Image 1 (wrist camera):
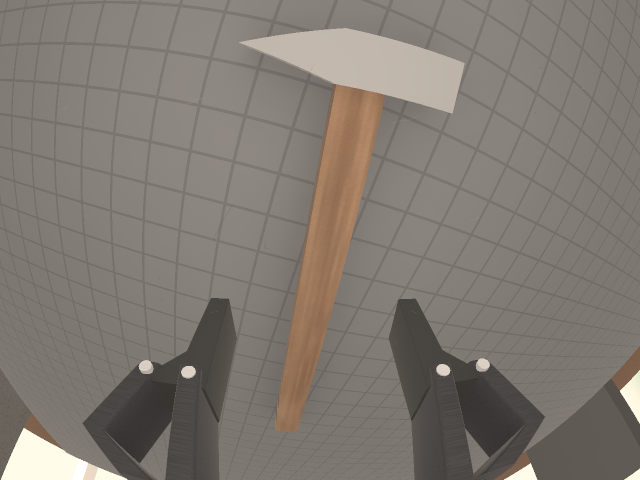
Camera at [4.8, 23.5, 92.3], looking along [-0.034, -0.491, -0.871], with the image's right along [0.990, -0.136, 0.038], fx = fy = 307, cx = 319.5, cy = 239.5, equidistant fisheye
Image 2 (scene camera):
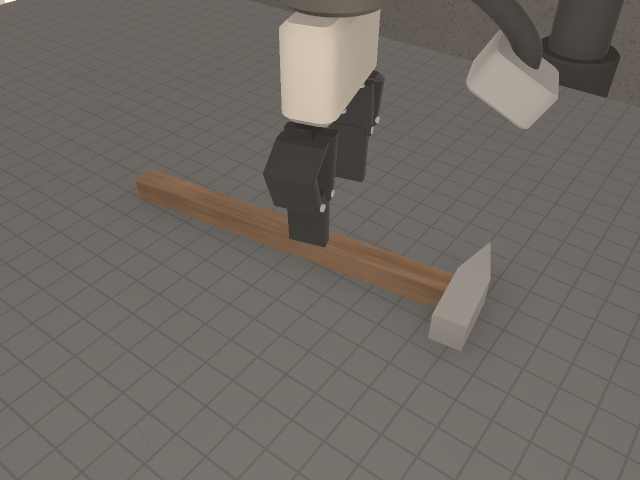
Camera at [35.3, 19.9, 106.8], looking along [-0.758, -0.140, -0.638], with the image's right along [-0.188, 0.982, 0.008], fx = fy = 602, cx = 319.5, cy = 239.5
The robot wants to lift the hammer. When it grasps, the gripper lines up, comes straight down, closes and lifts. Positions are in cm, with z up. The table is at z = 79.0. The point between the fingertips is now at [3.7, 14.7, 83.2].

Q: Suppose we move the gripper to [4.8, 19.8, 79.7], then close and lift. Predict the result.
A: It's held firmly, and lifts cleanly.

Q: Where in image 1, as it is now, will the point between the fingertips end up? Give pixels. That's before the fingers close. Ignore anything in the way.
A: [320, 169]

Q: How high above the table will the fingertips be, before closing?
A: 0.7 cm

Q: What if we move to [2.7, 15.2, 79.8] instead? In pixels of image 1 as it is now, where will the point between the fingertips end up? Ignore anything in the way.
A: [291, 268]
